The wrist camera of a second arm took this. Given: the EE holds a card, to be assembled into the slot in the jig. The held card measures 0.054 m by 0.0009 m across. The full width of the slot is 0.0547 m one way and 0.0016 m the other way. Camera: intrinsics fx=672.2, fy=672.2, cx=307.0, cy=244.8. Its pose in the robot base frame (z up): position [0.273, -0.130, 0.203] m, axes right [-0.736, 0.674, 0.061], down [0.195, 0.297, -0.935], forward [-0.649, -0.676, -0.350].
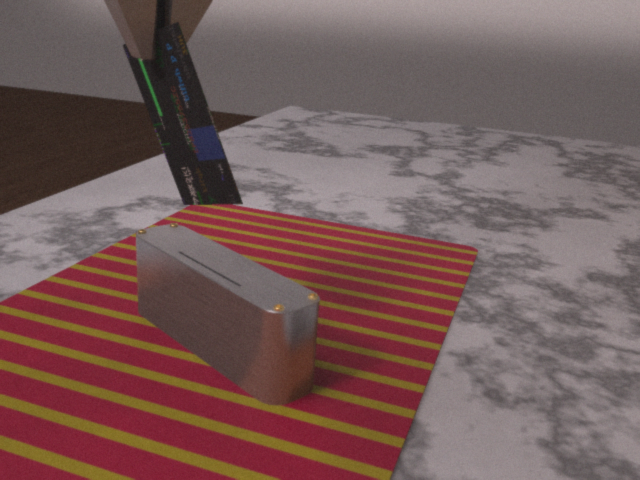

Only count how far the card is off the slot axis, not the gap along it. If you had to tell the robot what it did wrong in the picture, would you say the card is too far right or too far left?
I'd say it's too far right.
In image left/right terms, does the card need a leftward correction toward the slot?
Yes
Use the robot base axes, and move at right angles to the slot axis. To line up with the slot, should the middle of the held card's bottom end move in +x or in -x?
+x
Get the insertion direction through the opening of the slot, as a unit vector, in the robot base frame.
[0.00, 0.00, -1.00]
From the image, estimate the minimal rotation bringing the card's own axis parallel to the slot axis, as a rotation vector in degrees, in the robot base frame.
[-15, -14, 0]
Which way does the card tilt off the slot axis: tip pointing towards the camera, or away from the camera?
towards
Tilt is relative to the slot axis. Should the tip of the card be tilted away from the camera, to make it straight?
Yes
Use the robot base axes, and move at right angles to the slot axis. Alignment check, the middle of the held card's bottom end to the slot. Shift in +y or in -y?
+y
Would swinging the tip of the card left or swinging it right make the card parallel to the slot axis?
left
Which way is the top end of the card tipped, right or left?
It's tipped left.
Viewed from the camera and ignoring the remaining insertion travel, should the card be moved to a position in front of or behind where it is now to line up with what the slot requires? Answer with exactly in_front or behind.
in_front
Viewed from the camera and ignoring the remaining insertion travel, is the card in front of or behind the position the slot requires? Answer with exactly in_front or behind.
behind
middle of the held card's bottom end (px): [211, 204]
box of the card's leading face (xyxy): [185, 204, 241, 205]
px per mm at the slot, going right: 2.0
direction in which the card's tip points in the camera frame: [0.30, 0.90, 0.31]
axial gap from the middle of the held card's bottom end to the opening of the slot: 30.4 mm
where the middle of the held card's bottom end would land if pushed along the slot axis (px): [211, 260]
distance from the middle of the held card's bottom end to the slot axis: 10.2 mm
